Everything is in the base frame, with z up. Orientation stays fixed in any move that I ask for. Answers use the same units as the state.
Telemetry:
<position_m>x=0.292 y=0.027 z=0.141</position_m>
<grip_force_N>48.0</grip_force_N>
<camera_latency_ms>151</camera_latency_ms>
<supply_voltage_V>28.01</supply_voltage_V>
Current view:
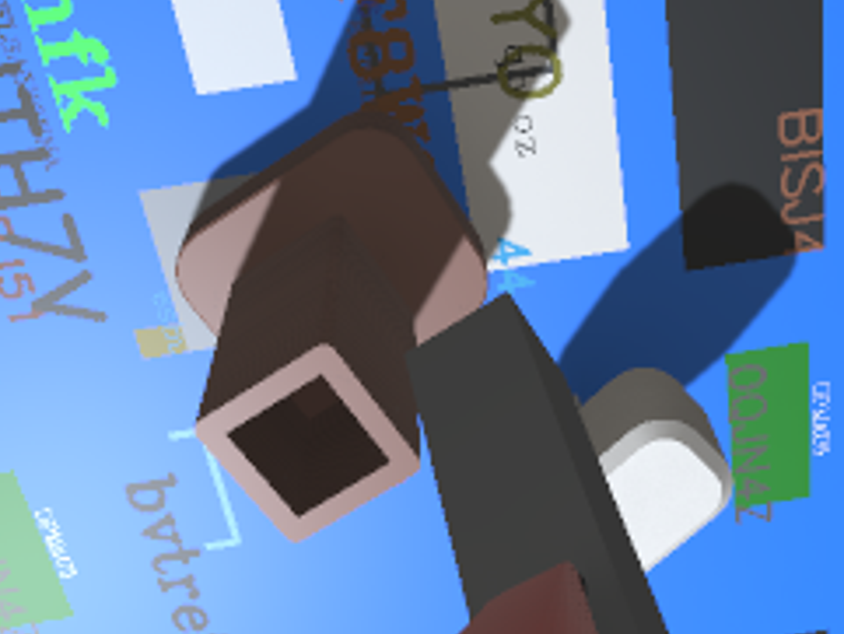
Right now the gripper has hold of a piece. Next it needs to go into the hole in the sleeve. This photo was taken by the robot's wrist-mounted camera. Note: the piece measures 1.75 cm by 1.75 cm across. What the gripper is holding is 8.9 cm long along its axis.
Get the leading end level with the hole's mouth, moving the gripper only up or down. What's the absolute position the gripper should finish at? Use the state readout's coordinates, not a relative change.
x=0.292 y=0.027 z=0.137

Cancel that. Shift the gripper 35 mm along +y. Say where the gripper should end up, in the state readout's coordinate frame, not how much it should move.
x=0.292 y=0.062 z=0.141
